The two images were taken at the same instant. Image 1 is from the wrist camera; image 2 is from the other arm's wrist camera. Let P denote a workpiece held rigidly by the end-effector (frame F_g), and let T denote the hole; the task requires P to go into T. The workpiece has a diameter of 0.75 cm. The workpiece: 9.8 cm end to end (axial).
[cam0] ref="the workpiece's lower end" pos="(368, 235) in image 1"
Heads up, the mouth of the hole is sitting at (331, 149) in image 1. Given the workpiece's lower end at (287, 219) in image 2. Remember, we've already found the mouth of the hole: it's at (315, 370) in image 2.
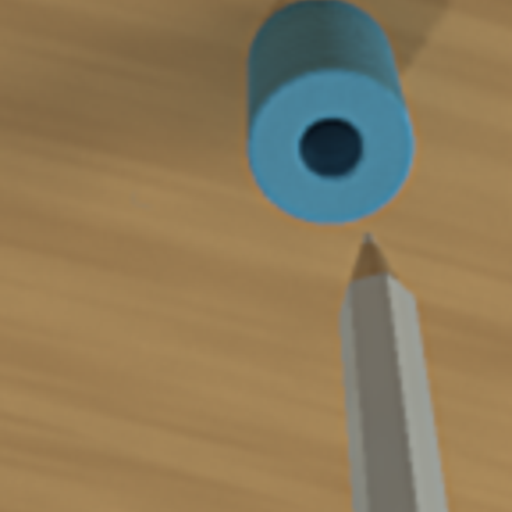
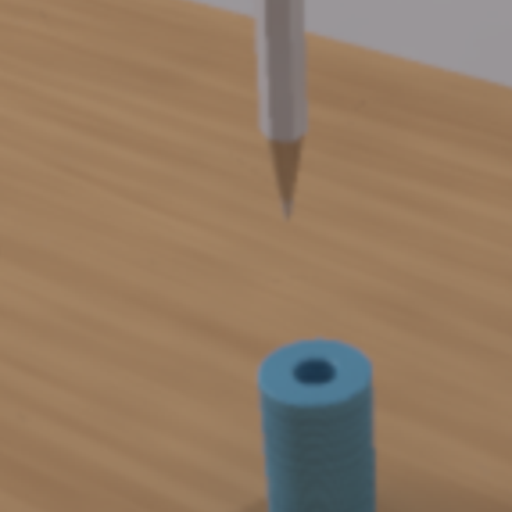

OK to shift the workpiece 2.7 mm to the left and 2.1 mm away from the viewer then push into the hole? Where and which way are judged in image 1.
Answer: Yes. It's already straight, so go ahead.
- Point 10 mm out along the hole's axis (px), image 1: (335, 180)
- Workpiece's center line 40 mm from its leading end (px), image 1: (392, 442)
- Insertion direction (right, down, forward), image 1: [-0.01, -0.61, 0.79]
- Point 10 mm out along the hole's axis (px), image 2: (312, 323)
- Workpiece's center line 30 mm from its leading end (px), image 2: (281, 47)
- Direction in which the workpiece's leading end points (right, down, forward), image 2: [-0.02, 0.85, 0.53]
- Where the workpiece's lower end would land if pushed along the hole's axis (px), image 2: (297, 375)
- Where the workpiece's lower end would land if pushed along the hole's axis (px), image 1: (351, 130)
